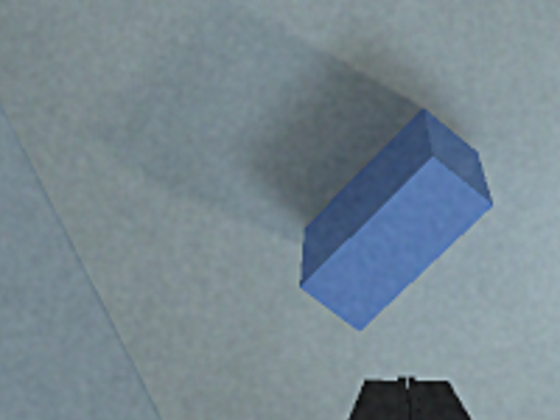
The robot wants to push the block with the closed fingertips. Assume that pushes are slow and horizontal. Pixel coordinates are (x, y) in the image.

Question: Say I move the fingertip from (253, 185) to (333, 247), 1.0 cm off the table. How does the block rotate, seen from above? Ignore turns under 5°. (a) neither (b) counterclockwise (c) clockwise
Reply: b
